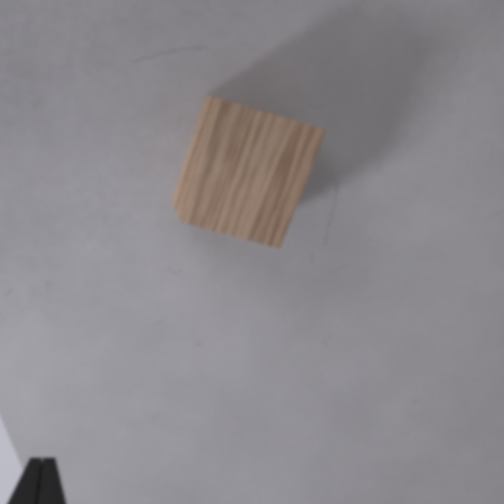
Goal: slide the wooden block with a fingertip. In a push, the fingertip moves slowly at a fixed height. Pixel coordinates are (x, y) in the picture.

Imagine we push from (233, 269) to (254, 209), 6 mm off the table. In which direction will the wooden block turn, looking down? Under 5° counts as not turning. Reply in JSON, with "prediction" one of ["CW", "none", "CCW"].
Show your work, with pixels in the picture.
In the picture, it goes mostly up.
The center of mass is at (241, 169). Projected to the push's height, it's at (235, 164).
The push's line passes right of the center of mass.
Pushing up, right of the center of mass, turns it counterclockwise.
Answer: {"prediction": "CCW"}
